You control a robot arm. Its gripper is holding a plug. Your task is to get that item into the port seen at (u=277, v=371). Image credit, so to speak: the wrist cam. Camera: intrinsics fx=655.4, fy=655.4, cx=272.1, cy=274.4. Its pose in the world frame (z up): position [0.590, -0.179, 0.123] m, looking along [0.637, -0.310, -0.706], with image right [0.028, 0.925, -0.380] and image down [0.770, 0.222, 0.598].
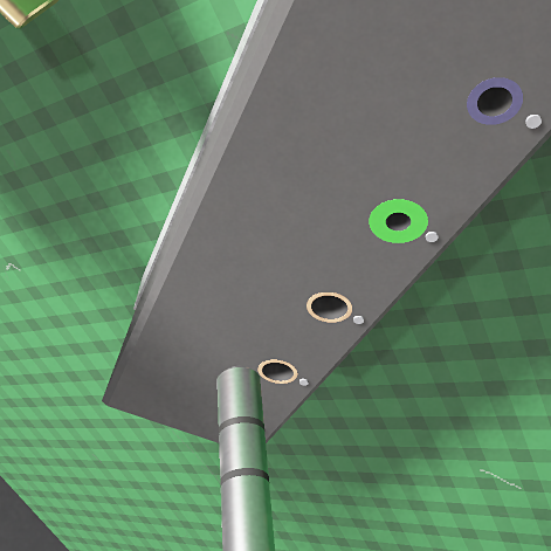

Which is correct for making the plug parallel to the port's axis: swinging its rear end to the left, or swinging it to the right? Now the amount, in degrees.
13° left
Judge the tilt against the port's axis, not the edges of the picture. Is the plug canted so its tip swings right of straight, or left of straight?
Left
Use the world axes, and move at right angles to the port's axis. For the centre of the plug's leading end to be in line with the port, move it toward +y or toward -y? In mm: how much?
0.4 mm -y
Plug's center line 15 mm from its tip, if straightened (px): (218, 467)
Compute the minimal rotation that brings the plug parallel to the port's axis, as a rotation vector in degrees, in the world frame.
[13, -1, -1]
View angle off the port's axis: 55°
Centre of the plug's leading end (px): (238, 374)
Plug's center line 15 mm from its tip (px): (244, 468)
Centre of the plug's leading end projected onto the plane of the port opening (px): (265, 247)
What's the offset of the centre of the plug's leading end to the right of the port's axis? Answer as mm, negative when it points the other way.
-6.7
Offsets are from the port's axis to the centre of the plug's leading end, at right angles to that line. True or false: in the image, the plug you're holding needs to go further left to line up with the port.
False
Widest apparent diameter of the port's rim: 32 px
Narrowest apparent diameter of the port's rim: 18 px
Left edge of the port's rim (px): (261, 368)
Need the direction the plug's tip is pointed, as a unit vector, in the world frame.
[-0.13, -0.45, -0.88]
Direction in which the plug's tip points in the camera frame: [-0.09, -0.73, 0.68]
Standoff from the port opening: 27.2 mm
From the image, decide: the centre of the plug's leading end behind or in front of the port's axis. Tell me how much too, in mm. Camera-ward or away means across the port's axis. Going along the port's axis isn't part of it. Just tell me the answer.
37.0 mm in front
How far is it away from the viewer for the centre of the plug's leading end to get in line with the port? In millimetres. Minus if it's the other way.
37.0
